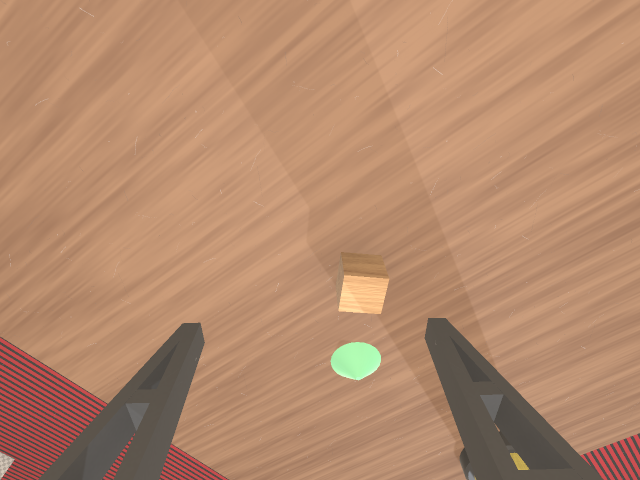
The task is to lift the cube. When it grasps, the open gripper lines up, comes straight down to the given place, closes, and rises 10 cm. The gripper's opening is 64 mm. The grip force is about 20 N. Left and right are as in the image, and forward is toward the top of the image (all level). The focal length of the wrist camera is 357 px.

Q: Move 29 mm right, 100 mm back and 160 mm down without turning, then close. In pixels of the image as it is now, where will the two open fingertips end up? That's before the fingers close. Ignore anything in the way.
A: (310, 285) and (388, 284)

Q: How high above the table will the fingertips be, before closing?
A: 15 mm

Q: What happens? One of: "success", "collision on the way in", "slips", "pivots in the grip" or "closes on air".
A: success
